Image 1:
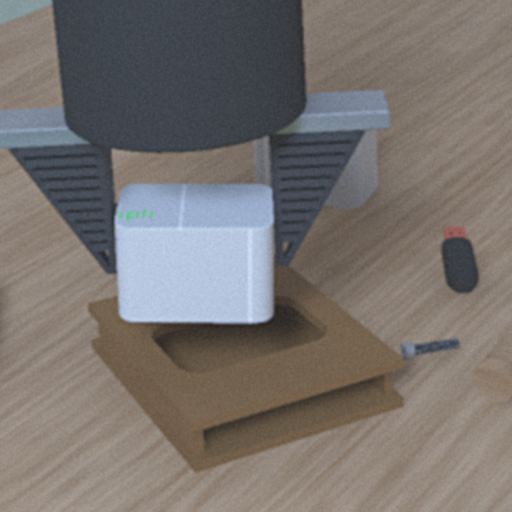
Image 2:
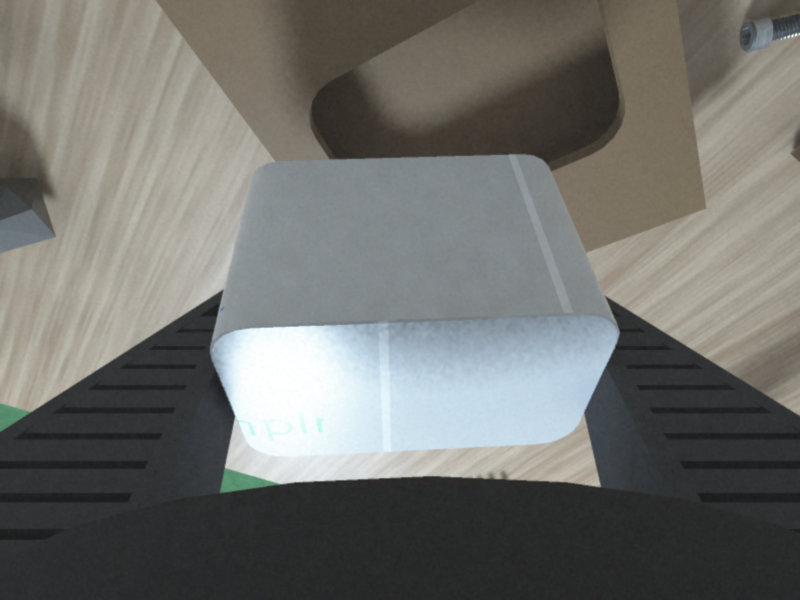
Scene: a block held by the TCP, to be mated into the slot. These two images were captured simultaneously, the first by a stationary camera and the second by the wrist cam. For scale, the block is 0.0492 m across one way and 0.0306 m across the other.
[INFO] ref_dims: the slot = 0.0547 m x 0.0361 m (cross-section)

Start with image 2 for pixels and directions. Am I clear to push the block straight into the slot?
Not yet. Tilt the block's back end 4° to the near side, pivoting on its leading end. Twist it 27° counterclockwise, as seen from its back end. Shift the block 14.2 mm right and 9.5 mm to the near side. Then push it straight in.
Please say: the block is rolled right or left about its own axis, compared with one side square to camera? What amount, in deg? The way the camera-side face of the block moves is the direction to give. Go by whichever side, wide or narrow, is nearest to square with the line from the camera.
4° right
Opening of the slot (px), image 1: (239, 332)
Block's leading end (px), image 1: (197, 297)
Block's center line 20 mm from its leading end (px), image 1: (195, 243)
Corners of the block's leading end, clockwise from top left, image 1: (125, 272), (272, 273), (273, 322), (117, 322)
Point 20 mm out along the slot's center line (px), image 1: (236, 279)
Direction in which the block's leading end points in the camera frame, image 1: [0.02, 0.90, 0.43]
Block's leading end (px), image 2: (401, 233)
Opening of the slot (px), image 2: (467, 120)
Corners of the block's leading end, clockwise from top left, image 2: (242, 161), (557, 152), (524, 288), (275, 298)
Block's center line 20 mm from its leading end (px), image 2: (408, 318)
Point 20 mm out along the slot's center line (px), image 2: (479, 174)
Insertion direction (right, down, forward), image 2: [-0.01, -0.68, 0.73]
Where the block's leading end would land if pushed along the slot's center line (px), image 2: (400, 174)
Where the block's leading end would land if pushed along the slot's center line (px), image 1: (200, 350)
